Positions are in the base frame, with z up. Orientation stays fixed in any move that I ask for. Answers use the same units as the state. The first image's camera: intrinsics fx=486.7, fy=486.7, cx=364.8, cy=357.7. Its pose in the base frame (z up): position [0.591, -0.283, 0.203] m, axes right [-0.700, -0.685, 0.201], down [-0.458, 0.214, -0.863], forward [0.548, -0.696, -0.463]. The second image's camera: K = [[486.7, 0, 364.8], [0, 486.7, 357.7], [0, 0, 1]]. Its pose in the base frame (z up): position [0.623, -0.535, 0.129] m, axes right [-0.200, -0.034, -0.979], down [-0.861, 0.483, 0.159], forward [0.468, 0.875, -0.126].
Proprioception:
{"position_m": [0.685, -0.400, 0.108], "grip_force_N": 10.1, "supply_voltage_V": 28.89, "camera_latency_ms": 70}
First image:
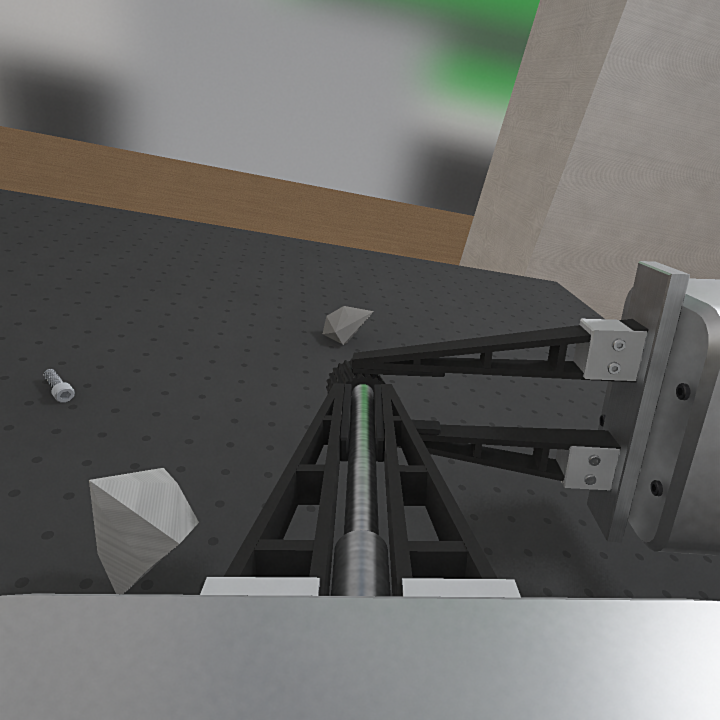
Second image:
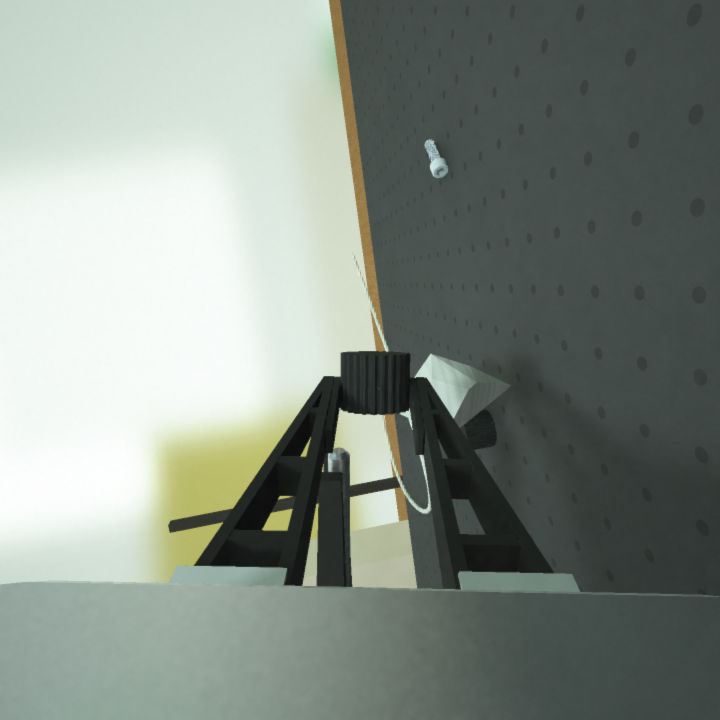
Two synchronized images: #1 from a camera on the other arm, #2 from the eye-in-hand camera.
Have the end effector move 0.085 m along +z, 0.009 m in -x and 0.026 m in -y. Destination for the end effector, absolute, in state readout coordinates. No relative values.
[0.676, -0.426, 0.193]

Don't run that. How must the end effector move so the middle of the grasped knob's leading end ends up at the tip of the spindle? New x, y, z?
[0.678, -0.389, 0.120]
